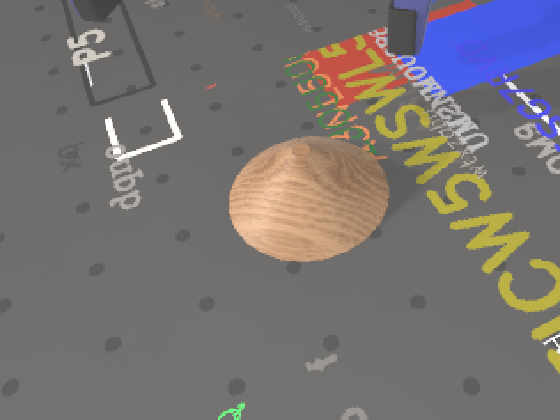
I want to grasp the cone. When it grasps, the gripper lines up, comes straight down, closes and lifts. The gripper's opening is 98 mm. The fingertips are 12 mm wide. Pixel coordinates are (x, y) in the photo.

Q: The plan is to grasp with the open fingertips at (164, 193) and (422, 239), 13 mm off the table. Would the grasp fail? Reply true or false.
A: true
